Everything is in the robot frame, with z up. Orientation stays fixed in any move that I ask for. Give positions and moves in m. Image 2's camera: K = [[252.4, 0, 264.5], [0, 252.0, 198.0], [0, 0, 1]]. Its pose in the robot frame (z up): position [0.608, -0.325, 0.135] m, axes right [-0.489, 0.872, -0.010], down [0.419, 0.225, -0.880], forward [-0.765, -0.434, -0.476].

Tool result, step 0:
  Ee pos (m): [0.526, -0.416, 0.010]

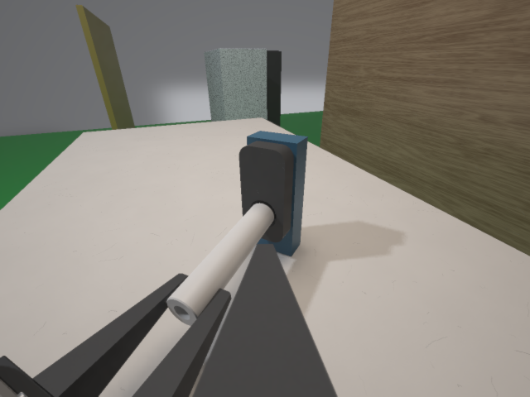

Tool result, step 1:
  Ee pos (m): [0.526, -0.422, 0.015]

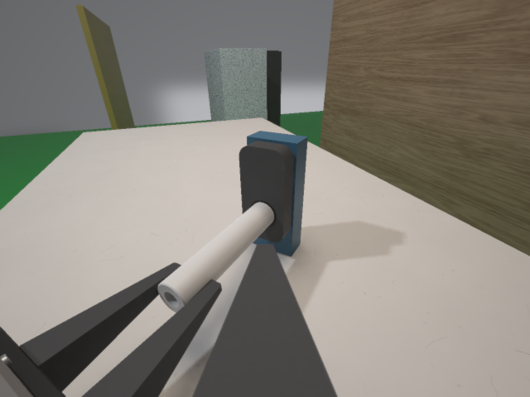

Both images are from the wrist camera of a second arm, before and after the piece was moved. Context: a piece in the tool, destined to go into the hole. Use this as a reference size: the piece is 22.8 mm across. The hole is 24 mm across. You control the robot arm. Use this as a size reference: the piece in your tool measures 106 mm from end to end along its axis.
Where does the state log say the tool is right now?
[0.526, -0.422, 0.015]
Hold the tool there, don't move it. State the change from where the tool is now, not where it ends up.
[0.000, 0.000, 0.000]
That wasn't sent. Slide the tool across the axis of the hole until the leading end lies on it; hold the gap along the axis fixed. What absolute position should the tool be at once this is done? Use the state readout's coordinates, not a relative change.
[0.526, -0.422, 0.015]
